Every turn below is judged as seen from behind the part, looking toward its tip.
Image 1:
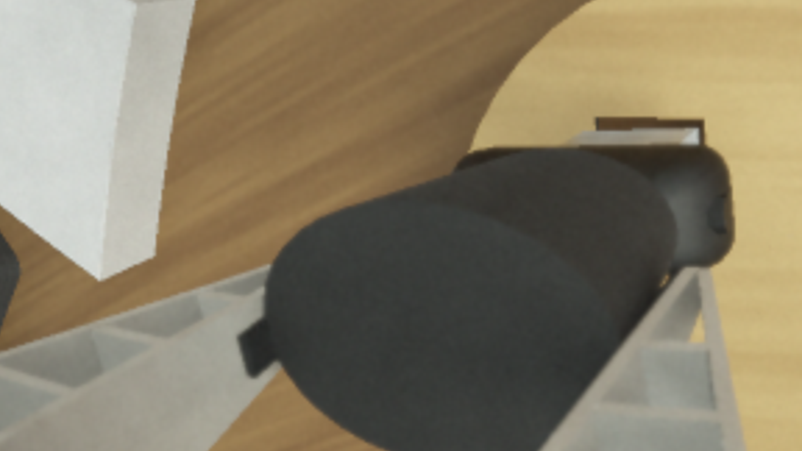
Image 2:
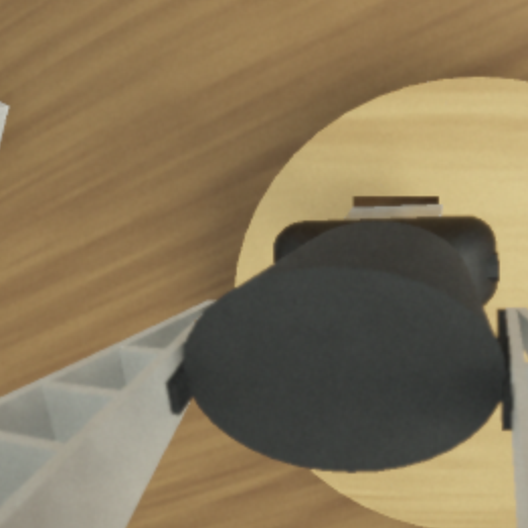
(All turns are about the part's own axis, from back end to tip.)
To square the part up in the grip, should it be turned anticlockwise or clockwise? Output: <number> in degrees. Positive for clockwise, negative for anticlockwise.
3
